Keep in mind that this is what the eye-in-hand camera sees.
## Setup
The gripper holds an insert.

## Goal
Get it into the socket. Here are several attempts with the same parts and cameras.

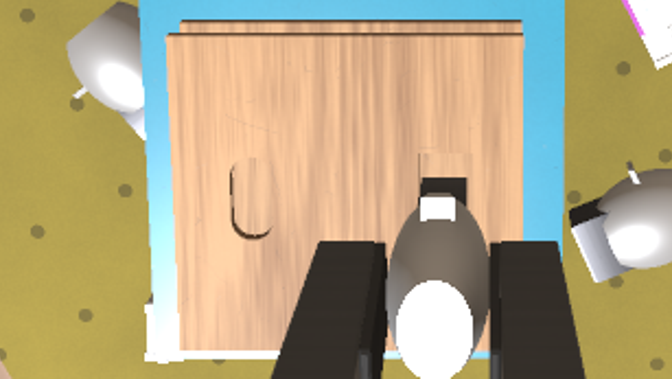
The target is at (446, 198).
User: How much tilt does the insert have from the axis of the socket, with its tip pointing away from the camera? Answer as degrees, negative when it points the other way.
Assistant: 0.0
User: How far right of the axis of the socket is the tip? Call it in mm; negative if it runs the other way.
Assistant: 0.0

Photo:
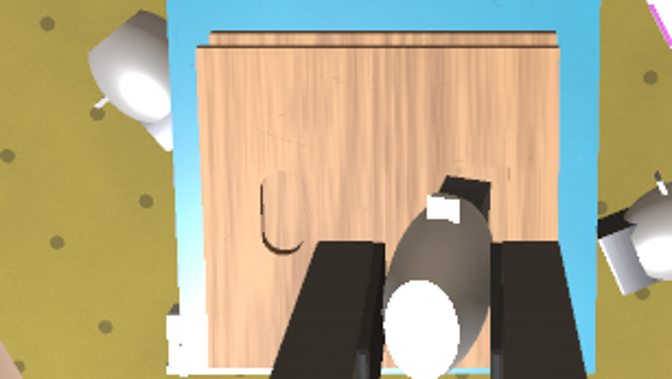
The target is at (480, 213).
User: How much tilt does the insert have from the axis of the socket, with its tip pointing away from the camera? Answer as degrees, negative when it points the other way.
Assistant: -0.4
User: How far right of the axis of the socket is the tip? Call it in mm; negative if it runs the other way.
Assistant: -2.3

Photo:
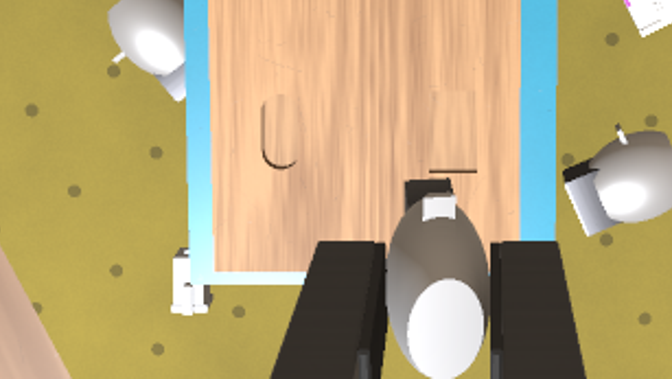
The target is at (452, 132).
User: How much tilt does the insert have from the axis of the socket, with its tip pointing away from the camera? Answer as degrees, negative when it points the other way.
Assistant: -0.7
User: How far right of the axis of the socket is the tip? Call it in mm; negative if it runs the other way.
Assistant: -3.0

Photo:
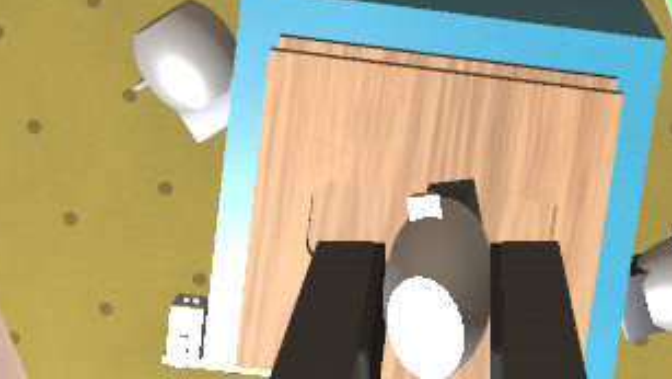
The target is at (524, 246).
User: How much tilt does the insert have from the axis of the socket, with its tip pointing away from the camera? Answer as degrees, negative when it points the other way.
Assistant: +0.9
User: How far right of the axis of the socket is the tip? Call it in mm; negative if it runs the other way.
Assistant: -11.3

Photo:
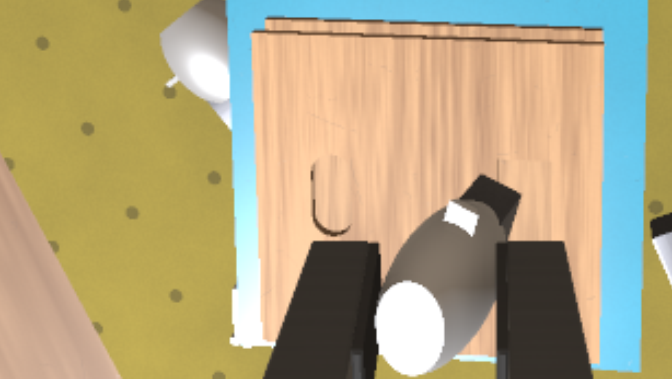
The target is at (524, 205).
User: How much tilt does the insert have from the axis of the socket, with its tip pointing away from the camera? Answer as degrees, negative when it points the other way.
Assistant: -3.6
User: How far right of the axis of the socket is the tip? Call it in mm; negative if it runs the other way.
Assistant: -5.4

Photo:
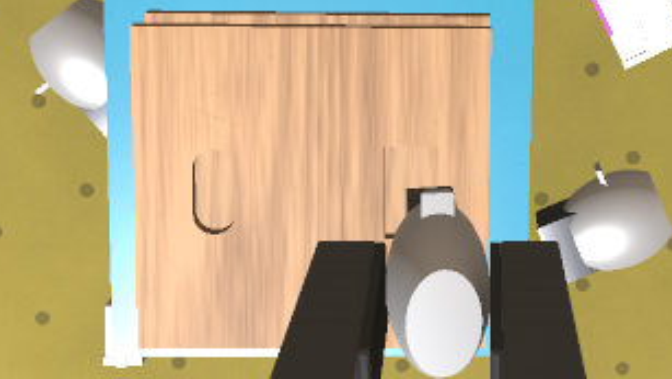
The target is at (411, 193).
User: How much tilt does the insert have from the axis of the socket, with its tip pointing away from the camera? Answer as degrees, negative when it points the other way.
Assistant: +5.9
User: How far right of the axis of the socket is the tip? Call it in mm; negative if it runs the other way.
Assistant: +3.7

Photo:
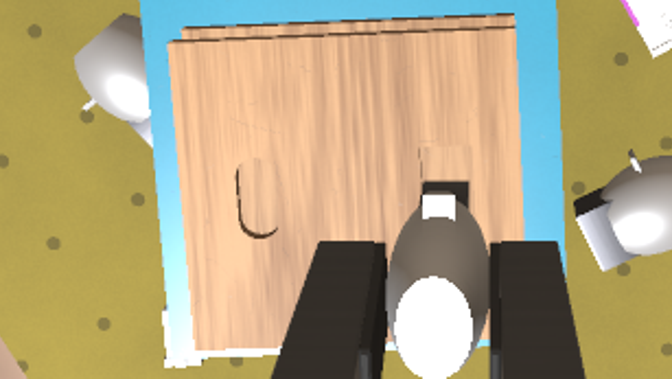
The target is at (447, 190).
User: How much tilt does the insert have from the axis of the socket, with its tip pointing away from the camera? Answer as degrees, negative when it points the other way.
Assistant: +1.9
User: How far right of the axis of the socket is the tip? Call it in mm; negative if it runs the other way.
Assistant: +0.3
